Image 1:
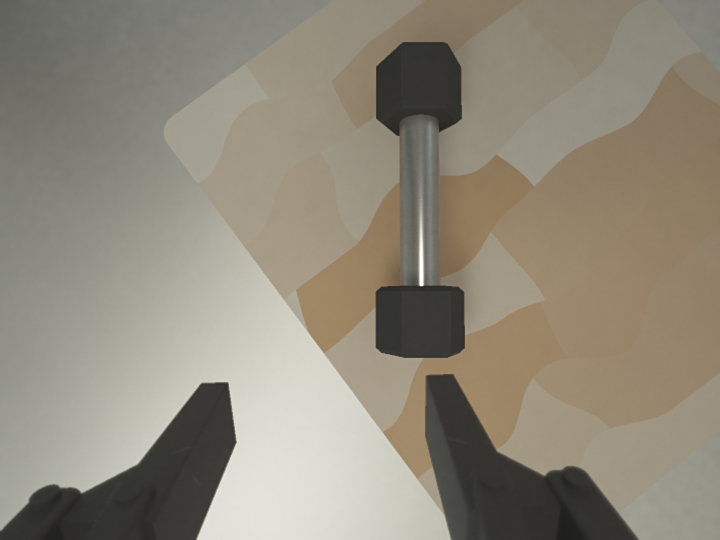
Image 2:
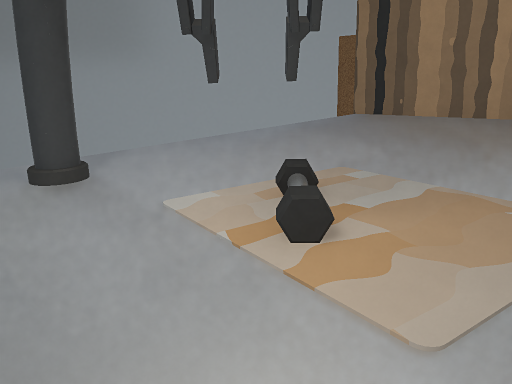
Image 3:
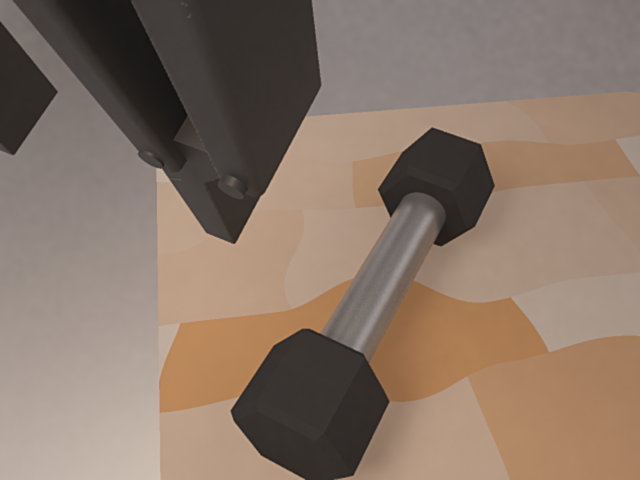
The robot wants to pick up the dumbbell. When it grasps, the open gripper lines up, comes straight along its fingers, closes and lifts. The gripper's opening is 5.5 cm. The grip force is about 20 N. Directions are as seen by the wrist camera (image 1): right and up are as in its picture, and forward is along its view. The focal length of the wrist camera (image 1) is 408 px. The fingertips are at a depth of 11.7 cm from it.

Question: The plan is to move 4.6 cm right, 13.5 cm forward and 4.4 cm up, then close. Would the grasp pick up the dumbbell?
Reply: Yes.
